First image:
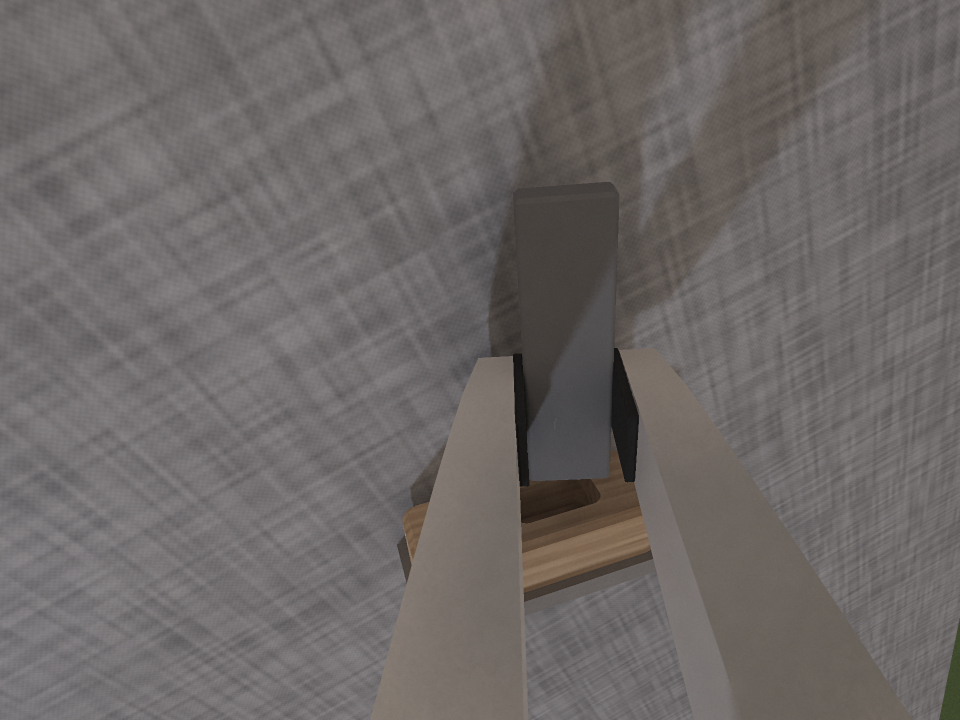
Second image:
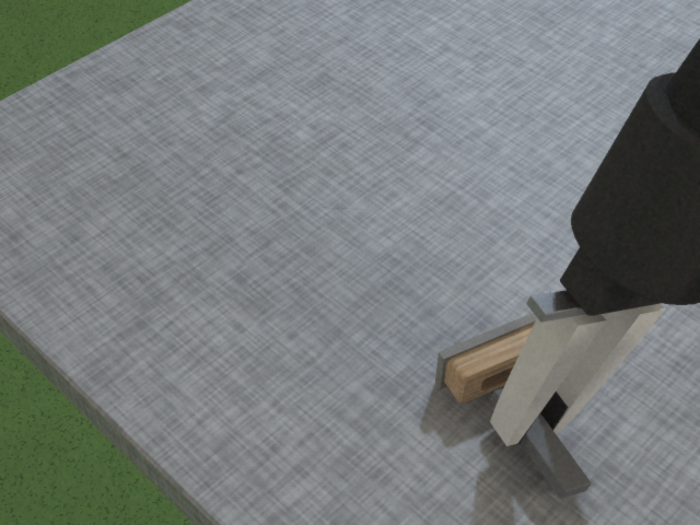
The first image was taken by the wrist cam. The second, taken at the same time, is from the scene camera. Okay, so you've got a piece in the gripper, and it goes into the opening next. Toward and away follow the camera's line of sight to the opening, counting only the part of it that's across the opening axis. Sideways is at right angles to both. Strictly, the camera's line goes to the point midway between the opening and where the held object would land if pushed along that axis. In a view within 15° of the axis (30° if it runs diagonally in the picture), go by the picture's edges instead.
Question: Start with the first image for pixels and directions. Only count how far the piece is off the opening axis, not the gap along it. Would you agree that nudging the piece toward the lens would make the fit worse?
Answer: Yes
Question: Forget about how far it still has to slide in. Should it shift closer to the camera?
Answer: No
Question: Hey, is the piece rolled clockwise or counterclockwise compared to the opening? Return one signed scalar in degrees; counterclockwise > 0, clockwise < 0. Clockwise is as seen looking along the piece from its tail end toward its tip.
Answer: -19
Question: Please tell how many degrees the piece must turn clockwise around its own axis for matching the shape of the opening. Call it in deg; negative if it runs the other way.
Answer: -19
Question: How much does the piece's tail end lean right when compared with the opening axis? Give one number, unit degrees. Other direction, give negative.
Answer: -1
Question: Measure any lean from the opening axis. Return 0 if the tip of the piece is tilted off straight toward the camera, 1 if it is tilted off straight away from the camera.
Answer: 0
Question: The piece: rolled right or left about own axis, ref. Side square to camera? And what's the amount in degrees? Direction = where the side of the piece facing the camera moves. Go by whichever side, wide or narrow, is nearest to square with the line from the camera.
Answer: 5° right
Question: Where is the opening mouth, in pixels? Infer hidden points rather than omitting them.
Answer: x=553, y=496
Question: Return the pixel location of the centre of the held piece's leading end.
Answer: x=568, y=470
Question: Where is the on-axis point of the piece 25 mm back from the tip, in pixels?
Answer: x=567, y=384
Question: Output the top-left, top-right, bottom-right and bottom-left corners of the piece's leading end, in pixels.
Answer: x=531, y=463, x=602, y=460, x=606, y=478, x=532, y=481
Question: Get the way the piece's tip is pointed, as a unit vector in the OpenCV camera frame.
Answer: [0.09, 0.85, 0.53]
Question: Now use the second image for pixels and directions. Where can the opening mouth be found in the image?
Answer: x=498, y=378
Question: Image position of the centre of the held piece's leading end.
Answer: x=504, y=391
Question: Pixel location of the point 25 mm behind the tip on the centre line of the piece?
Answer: x=529, y=426
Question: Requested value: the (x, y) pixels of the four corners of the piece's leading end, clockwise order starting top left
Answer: x=494, y=390, x=518, y=385, x=513, y=392, x=490, y=397
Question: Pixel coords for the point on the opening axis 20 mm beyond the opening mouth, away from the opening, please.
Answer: x=518, y=405
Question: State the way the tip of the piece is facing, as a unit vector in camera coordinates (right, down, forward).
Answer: [-0.45, -0.68, 0.58]
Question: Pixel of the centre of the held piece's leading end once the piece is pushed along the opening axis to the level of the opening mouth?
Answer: x=494, y=378
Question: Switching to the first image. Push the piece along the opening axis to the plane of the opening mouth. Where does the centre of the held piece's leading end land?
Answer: x=568, y=500
